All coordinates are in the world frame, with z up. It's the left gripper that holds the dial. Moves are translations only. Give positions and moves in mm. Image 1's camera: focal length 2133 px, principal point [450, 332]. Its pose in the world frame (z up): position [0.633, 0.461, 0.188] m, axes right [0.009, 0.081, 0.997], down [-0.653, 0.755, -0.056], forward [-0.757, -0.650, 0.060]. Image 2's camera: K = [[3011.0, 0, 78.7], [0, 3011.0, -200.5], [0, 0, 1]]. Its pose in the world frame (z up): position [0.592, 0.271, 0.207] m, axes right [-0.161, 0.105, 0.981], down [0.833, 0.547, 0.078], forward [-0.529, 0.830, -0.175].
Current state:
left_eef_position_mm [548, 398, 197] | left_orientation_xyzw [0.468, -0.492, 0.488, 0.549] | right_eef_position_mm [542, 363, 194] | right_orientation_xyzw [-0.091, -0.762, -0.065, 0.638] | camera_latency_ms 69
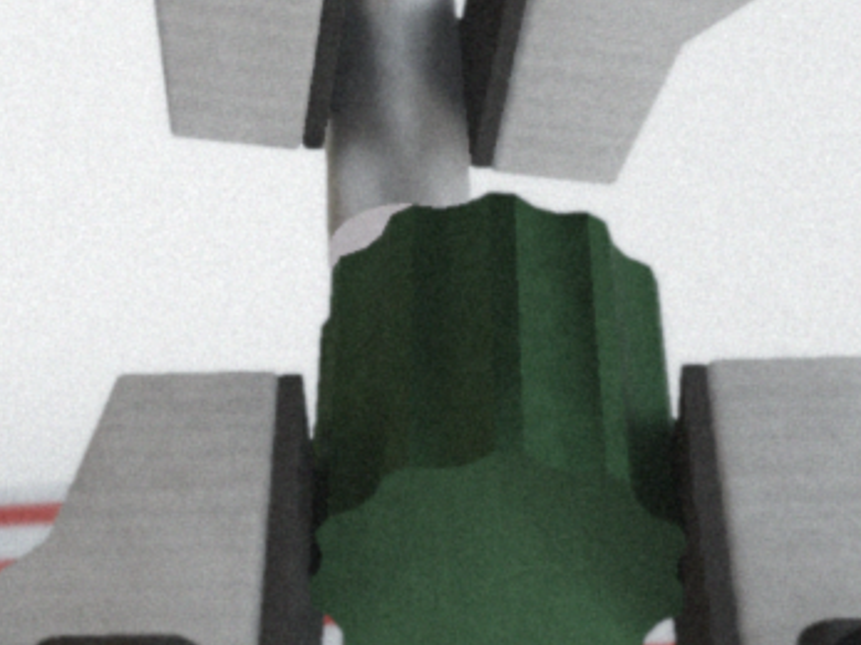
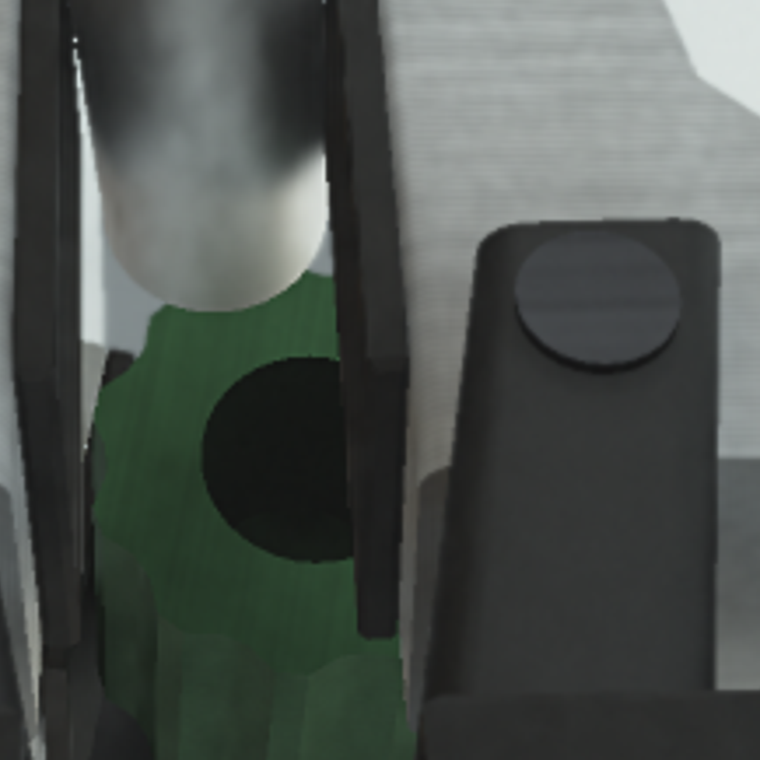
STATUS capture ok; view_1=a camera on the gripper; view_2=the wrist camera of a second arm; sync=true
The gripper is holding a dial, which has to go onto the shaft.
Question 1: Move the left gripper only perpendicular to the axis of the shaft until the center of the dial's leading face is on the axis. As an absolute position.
[542, 398, 193]
